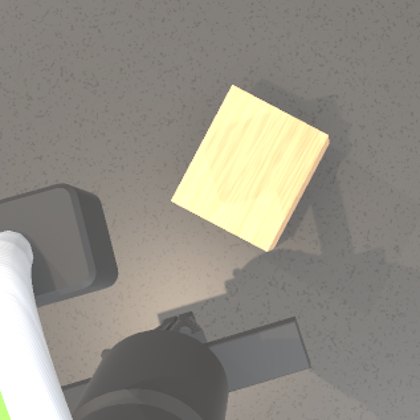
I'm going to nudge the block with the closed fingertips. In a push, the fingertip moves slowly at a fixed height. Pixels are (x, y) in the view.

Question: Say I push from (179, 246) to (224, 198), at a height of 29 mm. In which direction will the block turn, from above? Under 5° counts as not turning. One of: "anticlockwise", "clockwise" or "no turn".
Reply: no turn
